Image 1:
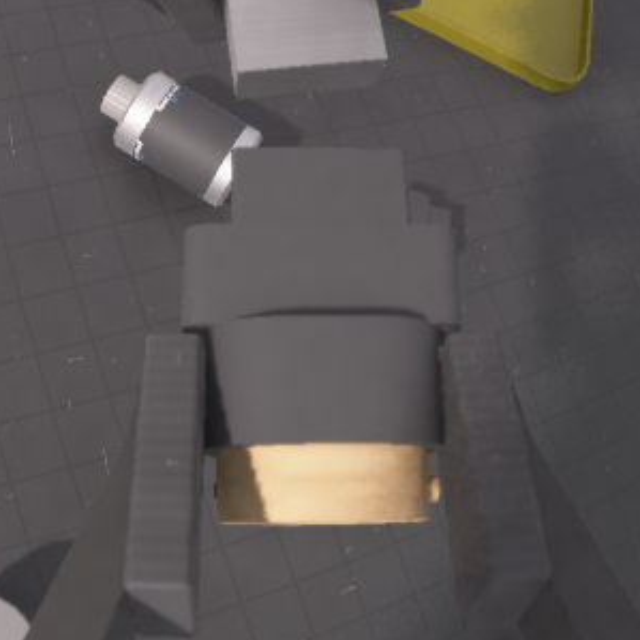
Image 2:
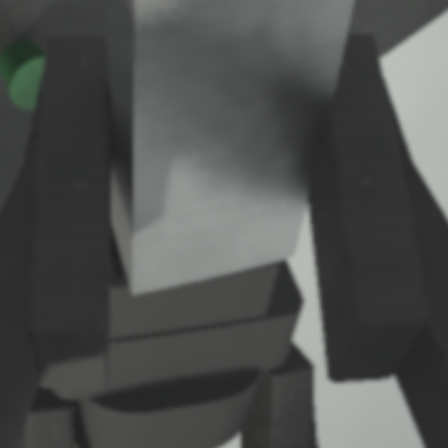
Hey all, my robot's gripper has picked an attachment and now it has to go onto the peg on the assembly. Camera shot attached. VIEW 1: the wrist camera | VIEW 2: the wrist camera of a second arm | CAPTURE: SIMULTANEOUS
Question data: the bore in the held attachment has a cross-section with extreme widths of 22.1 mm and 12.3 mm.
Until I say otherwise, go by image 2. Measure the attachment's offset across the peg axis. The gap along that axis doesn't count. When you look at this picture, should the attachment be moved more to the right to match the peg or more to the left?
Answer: right

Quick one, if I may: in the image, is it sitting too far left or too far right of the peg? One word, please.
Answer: left

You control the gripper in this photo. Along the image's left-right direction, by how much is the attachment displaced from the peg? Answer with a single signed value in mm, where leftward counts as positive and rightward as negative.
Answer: +2.6 mm

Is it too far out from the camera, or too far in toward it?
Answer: Too far out from the camera, 7.4 mm.

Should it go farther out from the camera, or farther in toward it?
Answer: Farther in toward the camera, 7.4 mm.

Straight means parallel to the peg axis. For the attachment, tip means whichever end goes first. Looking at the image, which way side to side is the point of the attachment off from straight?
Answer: Right

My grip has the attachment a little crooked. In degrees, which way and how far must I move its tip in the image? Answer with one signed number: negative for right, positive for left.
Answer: 3°

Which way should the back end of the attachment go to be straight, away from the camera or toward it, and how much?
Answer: Away from the camera, 11 degrees.

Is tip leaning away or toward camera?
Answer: away

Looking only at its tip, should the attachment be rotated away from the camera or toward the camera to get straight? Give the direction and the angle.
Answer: Toward the camera, 11°
